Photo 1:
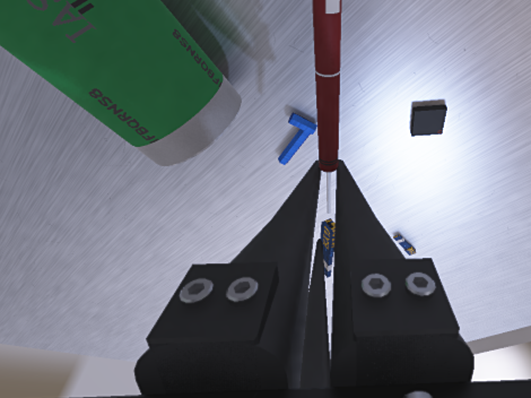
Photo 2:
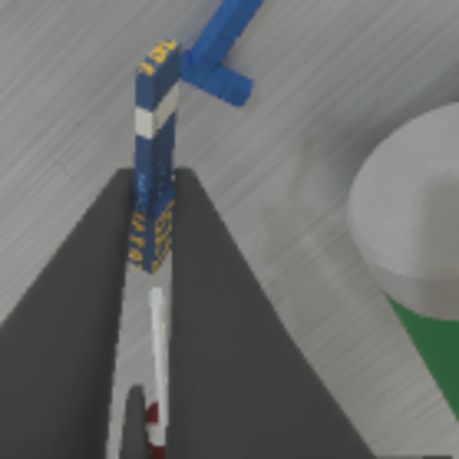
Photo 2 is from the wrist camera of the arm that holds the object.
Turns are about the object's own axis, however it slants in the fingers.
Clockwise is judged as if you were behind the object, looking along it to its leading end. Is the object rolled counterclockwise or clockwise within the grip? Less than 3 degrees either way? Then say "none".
Clockwise
